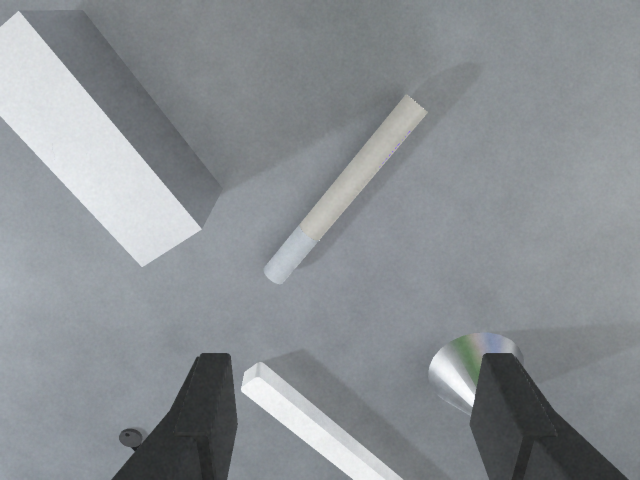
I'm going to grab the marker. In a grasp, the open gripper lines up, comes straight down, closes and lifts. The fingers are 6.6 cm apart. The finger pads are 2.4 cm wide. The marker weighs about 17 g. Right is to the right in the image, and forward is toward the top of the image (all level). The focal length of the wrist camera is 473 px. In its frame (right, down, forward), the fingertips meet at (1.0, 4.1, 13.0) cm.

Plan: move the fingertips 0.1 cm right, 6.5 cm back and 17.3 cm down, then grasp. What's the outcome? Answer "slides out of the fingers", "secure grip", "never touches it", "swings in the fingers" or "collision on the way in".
collision on the way in

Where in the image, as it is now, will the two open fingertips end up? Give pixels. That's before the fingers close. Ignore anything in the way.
(285, 273) and (385, 273)

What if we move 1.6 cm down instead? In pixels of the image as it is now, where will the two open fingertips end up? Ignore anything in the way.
(244, 353) and (461, 353)

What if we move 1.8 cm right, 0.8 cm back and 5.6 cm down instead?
(306, 301) and (476, 301)

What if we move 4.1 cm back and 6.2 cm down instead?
(265, 358) and (418, 358)
